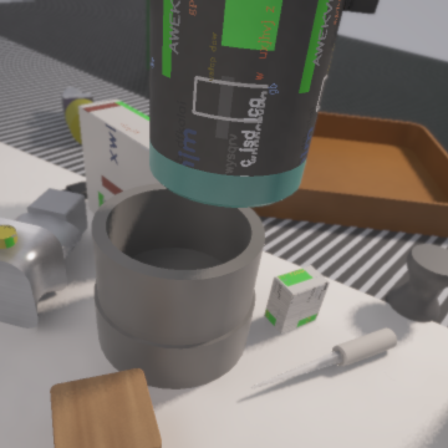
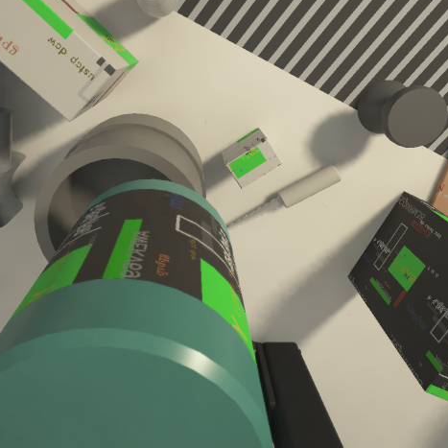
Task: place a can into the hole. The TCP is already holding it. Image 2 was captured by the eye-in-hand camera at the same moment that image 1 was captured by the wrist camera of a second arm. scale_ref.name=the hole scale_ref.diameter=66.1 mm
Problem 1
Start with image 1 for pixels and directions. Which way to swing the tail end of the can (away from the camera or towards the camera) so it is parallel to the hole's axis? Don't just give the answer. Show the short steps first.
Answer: Leading end at (224, 172)
50 mm back along its center line: (241, 35)
If it were straight, that would be at (242, 36)
The difference has a component of 0.9 px away from the camera
At about 0.64 px/mm, that's 0.9 / 0.64 = 1.4 mm
Its tail end leans asin(1.4 / 50) = 2° that way, so its leading end points towards the camera
=> Towards
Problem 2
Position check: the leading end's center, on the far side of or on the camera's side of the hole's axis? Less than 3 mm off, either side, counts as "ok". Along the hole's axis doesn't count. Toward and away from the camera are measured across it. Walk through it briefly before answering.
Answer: Image 1: leading end at (224, 172), hole at (179, 224)
Image 2: leading end at (152, 253), hole at (119, 227)
Let g be the gap along the axis, d the offset away from image 1's camera, and s the offset to the right in image 1
s ≈ 17.4 mm
In image 1 it looks 22.6 mm out along the axis: 0.84 g + 0.54 d - 0.03 s = 22.6
In image 2 it looks 5.3 mm out along the axis: 0.46 g - 0.81 d - 0.36 s = 5.3
Solving: g = 26.9 mm, d = 1.0 mm
=> ok
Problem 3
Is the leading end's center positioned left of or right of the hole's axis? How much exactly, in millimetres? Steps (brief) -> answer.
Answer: Leading end at (224, 172), hole at (179, 224)
Gap along the axis ≈ 26.8 mm
Pushed straight in, it lands at (218, 226)
Its miss has a component of 38.2 px right
Scale that way ≈ 2.19 px/mm
Offset = 38.2 / 2.19 = 17.4 mm
=> Right, 17.4 mm
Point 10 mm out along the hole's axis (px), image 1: (181, 205)
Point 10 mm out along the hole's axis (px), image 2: (116, 237)
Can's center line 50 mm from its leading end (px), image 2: (135, 339)
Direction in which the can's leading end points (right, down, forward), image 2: [0.00, -0.26, 0.96]
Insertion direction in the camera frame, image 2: [-0.01, -0.29, 0.96]
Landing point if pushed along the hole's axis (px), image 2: (157, 223)
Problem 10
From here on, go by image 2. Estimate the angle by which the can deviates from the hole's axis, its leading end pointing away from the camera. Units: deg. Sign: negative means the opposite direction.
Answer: 1
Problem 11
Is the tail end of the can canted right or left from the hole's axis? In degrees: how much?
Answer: Left, 1 degree
